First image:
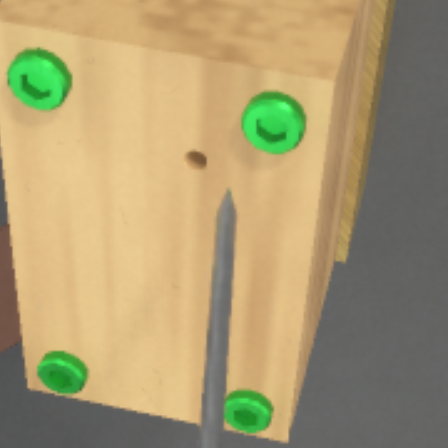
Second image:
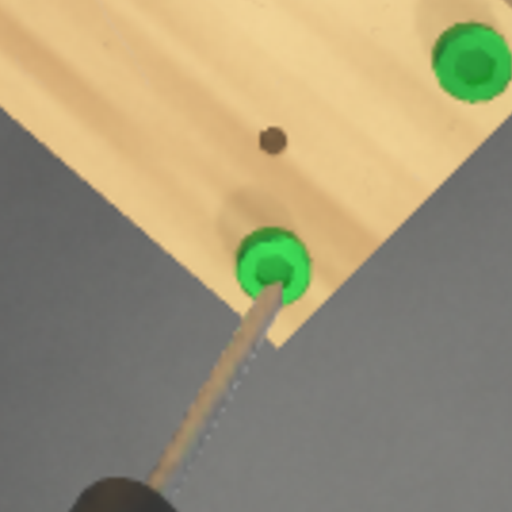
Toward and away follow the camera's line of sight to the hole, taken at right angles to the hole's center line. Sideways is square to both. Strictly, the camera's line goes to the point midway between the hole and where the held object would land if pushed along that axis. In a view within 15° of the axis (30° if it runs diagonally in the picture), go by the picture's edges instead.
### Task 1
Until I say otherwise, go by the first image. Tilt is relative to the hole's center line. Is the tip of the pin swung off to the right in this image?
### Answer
No.
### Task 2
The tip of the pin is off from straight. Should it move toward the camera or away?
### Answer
away
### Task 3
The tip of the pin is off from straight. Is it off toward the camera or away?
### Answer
toward
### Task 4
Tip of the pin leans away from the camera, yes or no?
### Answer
No
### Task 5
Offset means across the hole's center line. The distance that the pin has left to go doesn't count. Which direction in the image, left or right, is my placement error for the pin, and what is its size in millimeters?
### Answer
Right, 4 mm
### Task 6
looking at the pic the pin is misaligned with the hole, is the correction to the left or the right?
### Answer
to the left
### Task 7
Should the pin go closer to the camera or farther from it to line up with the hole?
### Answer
Farther
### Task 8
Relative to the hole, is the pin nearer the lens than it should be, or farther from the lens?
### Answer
Nearer
